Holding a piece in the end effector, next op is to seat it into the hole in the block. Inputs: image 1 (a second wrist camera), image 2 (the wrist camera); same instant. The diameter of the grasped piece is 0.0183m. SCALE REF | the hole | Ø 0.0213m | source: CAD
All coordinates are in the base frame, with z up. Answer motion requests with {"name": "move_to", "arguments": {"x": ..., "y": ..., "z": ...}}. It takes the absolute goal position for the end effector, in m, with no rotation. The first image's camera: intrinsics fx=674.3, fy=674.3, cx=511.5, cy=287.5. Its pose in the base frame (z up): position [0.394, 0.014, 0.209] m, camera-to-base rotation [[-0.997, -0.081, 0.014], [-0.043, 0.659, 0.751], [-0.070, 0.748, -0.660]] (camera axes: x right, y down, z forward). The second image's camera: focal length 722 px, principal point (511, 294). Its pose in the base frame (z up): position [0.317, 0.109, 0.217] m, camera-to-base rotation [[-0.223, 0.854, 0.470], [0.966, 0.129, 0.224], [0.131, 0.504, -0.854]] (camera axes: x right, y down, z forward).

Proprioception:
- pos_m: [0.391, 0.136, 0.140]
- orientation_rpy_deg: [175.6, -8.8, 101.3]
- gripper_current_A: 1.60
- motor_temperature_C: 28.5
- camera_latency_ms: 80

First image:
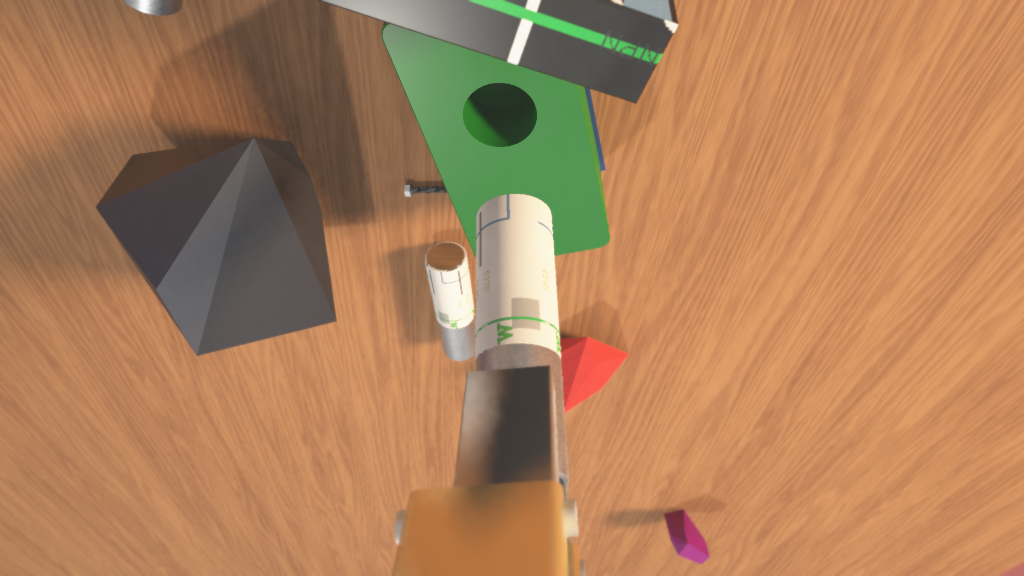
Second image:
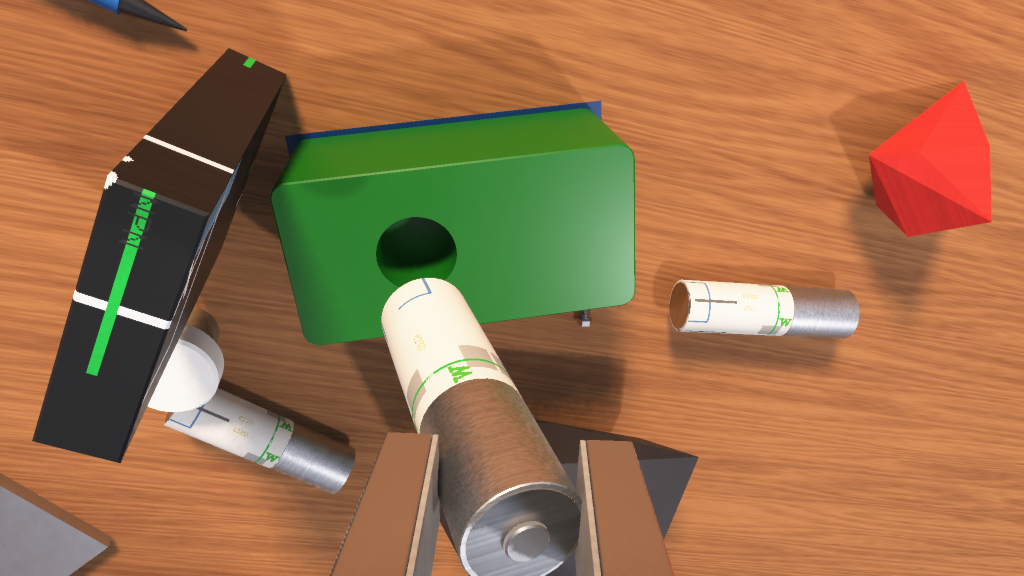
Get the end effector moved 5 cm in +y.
{"name": "move_to", "arguments": {"x": 0.391, "y": 0.186, "z": 0.140}}

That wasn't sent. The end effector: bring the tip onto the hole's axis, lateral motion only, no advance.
{"name": "move_to", "arguments": {"x": 0.395, "y": 0.135, "z": 0.140}}
